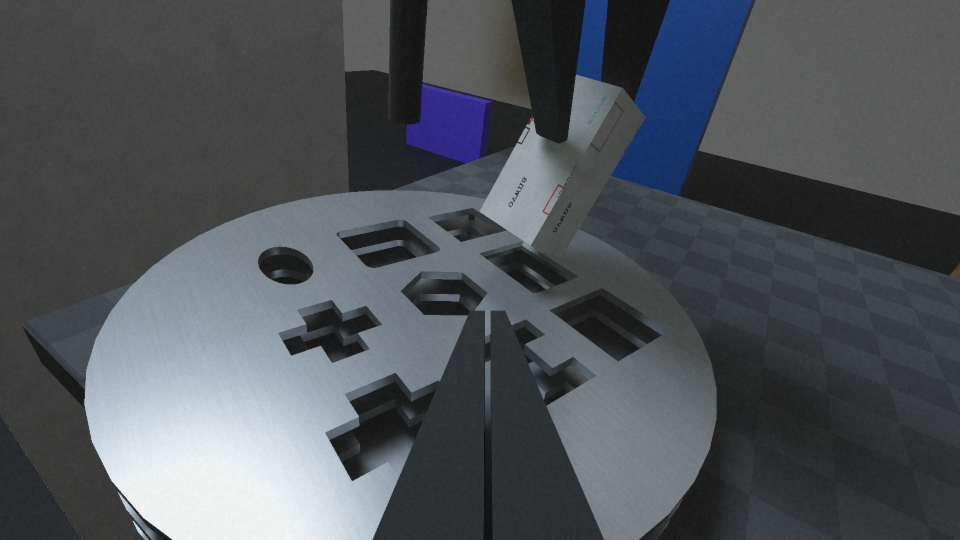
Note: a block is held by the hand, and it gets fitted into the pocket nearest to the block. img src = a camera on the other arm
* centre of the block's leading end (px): [519, 234]
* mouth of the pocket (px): [528, 264]
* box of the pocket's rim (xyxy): [483, 243, 574, 291]
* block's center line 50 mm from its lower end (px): [565, 154]
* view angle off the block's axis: 85°
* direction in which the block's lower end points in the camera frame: [-0.48, 0.85, 0.20]
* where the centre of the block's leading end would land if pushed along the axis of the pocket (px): [514, 264]
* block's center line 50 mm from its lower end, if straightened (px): [536, 147]
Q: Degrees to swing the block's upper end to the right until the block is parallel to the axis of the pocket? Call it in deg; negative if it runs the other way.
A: -19
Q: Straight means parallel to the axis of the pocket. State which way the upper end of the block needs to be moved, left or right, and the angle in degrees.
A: Left, 19 degrees
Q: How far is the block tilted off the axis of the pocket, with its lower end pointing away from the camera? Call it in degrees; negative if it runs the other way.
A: -21
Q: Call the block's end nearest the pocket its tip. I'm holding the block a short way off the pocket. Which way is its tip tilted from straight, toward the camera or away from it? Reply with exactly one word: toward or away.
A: toward
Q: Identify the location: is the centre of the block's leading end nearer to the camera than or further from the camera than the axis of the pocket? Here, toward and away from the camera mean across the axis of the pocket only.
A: nearer
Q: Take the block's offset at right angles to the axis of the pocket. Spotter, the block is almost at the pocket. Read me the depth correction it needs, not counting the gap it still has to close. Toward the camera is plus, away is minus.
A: -2 mm
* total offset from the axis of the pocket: 8 mm
